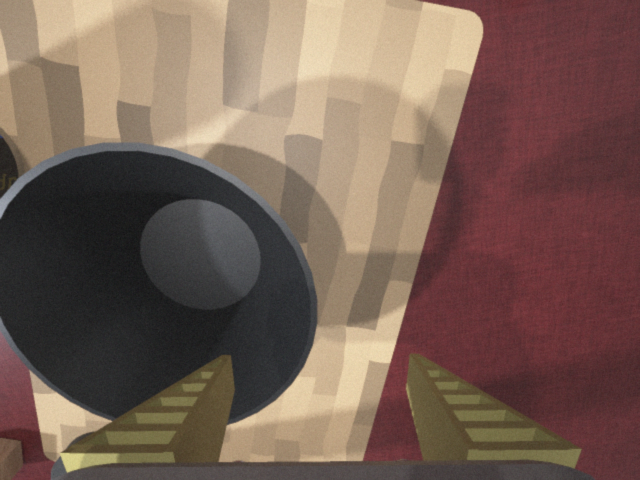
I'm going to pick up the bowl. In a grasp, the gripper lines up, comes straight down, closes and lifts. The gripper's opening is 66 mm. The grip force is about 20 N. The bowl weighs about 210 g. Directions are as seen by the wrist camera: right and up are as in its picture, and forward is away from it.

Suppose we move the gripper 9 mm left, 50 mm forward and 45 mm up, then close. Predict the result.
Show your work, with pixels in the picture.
Open fingertips: (240, 250) and (365, 249)
Their height above the table: 59 mm
Way in: clear.
The fingers overlap it by 15 mm from their tips.
Width at the pads: 18 mm
Once gripped, the pads press on it about 20° from head-on.
Weight: about 210 g
Center of mass: (185, 275), 78 mm horizontally from the middle of where it's gripped
That's more twist than the pads can resist.
Answer: It swings in the fingers, since they grip too far from its center of mass.

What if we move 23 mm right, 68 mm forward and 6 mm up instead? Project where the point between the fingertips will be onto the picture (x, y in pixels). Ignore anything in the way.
(360, 315)
